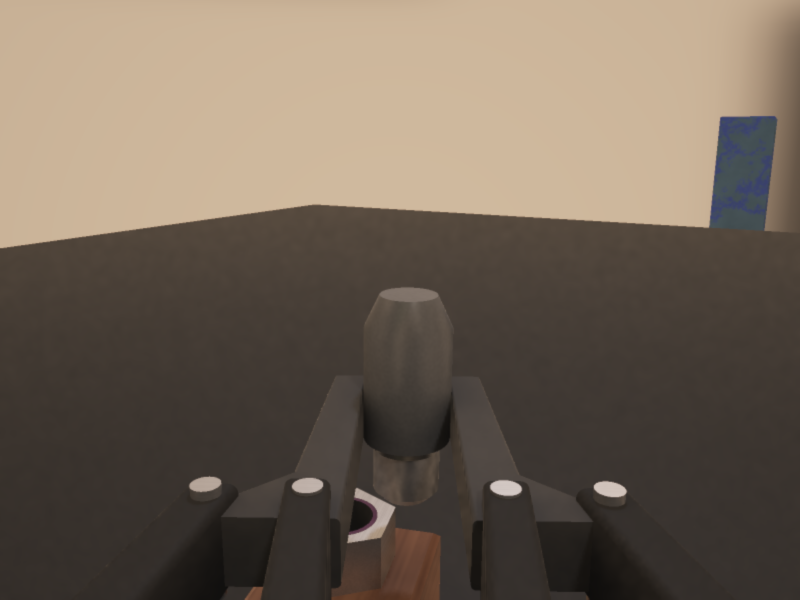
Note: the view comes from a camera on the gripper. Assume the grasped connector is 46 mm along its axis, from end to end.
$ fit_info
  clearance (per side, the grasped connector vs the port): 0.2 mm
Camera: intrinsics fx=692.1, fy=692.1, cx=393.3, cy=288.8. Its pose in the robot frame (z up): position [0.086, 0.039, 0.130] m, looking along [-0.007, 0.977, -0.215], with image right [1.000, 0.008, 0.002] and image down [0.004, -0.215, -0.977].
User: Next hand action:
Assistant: Shift the grasped connector 15 mm to the left and 5 mm away from the viewer. Then slide it straight in.

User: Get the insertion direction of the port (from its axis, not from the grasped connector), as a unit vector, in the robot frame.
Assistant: [0.00, 0.00, -1.00]

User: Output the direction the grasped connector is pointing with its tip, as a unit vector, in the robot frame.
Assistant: [-0.01, 0.02, -1.00]

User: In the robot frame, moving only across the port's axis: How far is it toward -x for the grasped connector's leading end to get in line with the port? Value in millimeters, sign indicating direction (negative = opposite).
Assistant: 15

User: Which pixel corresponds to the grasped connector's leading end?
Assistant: (405, 493)

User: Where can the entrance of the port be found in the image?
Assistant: (341, 515)

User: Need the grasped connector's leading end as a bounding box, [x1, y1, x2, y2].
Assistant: [383, 482, 428, 505]

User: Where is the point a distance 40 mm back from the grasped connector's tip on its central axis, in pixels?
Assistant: (408, 322)

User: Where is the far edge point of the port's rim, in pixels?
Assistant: (342, 499)

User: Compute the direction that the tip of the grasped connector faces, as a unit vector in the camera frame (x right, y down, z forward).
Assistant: [-0.01, 0.97, 0.24]

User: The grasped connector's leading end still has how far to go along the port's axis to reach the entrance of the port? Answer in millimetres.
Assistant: 8 mm

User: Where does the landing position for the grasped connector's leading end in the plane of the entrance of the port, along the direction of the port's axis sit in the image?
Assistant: (405, 526)

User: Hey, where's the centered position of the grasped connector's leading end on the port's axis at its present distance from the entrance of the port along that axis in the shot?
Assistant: (340, 482)
